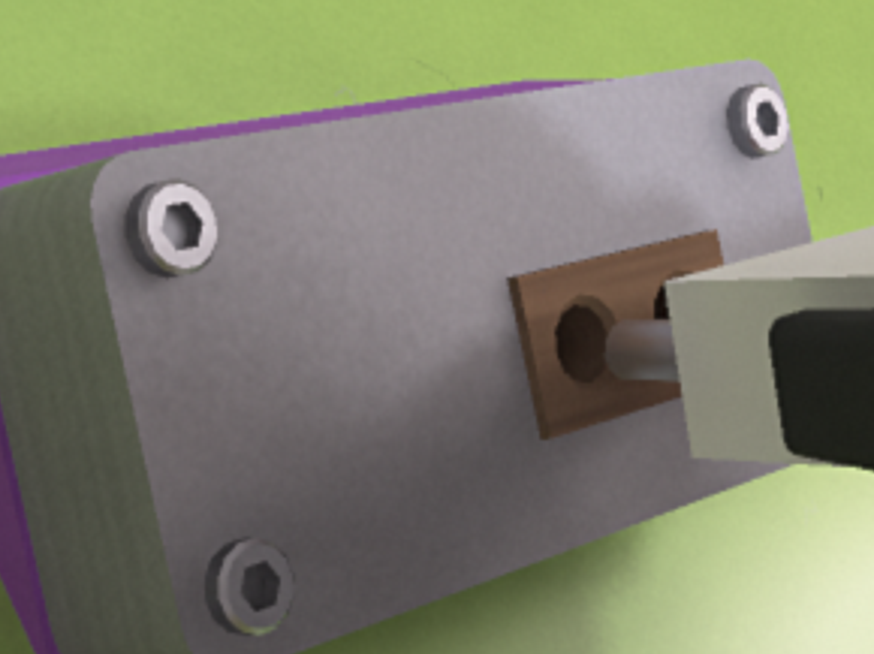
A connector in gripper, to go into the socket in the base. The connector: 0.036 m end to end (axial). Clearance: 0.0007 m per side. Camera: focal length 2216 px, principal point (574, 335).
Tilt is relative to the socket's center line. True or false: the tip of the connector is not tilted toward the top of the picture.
False
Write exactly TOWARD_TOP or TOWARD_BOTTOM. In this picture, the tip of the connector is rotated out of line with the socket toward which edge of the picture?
TOWARD_TOP
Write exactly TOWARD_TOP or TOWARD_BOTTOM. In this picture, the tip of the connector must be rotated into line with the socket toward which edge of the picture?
TOWARD_BOTTOM
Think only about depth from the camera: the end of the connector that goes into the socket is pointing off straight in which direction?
Away from the camera
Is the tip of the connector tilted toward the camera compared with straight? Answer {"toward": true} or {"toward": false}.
{"toward": false}
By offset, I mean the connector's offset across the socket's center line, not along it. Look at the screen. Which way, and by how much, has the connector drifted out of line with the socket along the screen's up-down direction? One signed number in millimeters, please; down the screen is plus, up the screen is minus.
+0.9 mm
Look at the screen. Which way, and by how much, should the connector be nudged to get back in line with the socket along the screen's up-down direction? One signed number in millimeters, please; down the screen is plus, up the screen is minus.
-0.9 mm
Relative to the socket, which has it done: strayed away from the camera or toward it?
away
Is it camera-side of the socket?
No.
